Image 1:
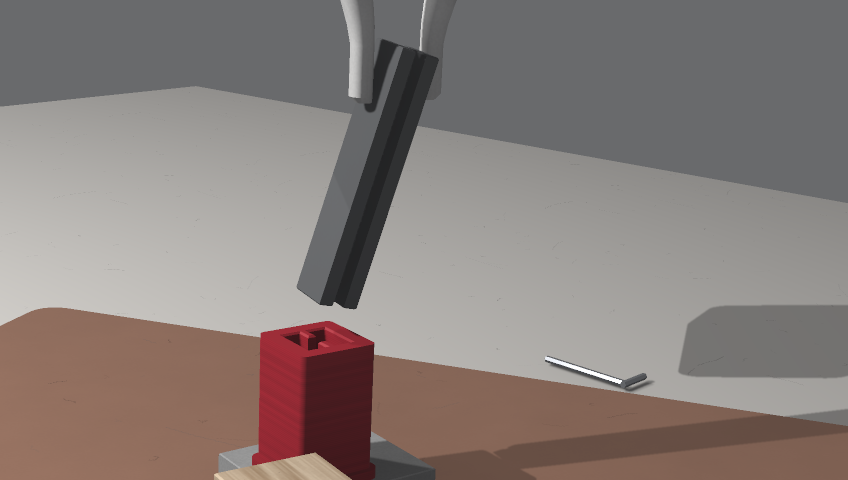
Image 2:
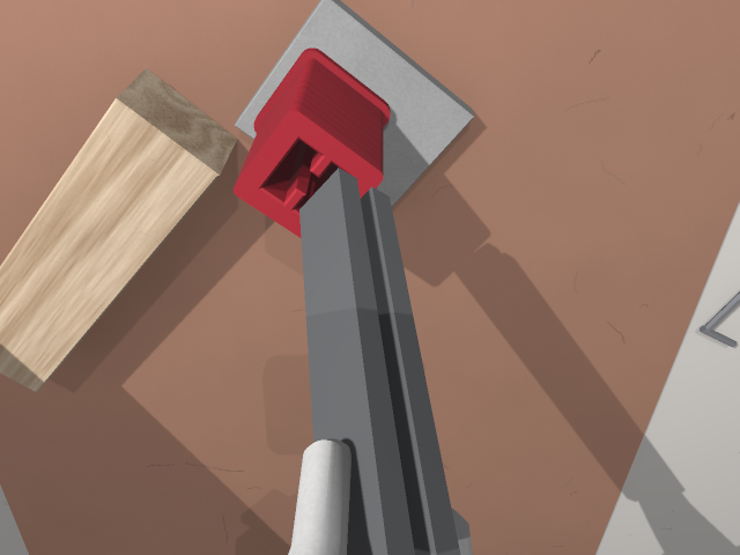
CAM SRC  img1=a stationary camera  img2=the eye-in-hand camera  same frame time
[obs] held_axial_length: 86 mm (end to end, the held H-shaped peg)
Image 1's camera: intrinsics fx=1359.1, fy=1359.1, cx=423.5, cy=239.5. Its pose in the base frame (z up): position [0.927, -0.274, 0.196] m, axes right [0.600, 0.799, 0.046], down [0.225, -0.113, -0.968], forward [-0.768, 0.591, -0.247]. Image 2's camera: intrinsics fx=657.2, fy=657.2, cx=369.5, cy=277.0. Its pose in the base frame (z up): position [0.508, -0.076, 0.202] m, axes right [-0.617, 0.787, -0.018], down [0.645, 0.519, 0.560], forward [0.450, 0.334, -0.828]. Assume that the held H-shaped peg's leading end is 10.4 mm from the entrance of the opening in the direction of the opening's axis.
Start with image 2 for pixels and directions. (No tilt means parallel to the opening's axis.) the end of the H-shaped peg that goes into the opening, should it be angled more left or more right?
right
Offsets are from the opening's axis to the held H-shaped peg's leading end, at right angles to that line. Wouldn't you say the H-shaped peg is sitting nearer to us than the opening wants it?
Yes
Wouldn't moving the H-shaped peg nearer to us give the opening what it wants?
No
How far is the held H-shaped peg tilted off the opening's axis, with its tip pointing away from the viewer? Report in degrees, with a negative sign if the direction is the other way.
-13
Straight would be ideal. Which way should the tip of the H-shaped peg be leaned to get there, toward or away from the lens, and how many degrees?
Away from the lens, 13°
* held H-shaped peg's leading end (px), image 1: (325, 299)
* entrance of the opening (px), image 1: (317, 338)
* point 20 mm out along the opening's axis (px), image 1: (318, 278)
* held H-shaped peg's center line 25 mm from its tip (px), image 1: (349, 228)
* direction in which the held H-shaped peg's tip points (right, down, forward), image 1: [-0.32, 0.93, 0.17]
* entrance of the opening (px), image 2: (307, 184)
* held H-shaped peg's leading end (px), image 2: (344, 201)
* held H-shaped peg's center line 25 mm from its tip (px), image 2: (354, 281)
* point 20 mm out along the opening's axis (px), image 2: (298, 223)
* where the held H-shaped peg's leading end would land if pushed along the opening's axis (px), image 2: (346, 182)
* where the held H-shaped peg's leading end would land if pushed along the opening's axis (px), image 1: (325, 329)
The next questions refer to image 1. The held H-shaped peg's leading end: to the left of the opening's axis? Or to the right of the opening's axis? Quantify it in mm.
2.5 mm right
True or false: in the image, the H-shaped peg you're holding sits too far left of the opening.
False
